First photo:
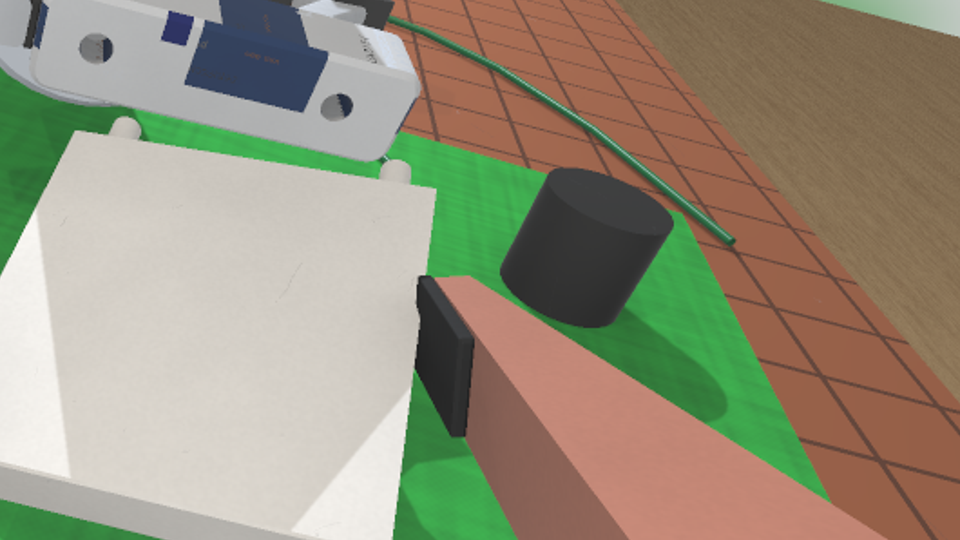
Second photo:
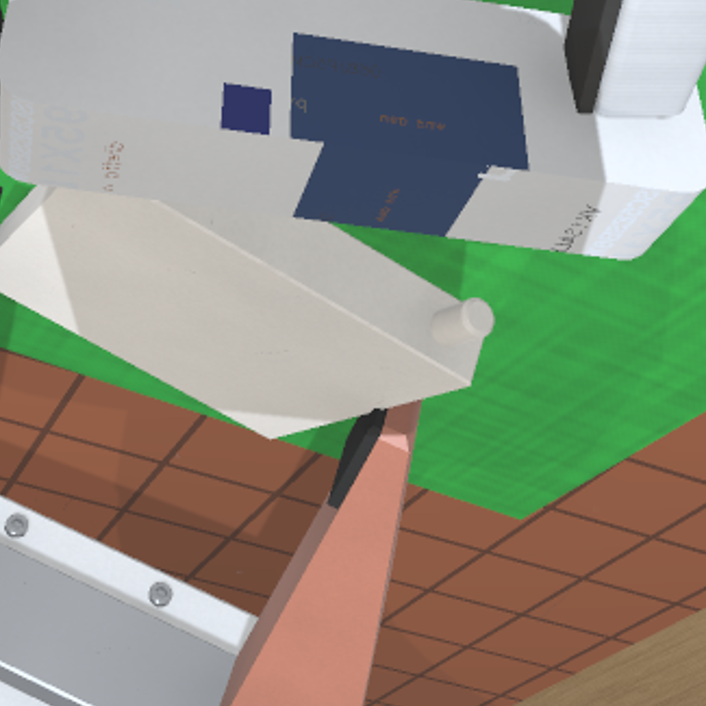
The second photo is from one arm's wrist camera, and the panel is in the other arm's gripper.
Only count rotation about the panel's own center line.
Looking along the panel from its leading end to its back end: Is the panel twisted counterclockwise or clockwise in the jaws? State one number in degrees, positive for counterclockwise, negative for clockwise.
1.6
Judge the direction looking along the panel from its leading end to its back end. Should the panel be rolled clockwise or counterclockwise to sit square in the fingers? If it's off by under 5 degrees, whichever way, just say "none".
none
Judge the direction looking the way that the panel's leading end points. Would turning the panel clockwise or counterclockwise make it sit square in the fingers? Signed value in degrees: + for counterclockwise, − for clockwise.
1.6
